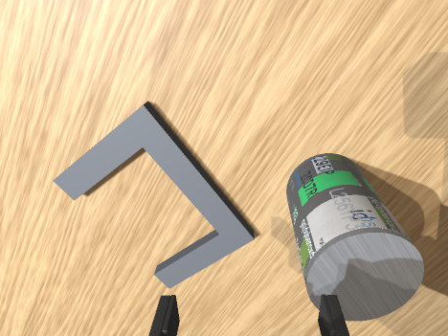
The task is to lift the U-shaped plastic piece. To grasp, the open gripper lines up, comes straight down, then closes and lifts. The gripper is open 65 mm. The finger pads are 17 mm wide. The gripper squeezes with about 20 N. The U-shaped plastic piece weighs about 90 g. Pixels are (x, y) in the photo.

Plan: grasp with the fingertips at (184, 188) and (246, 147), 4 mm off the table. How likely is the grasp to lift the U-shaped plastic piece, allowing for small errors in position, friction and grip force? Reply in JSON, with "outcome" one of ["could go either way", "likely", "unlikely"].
{"outcome": "could go either way"}
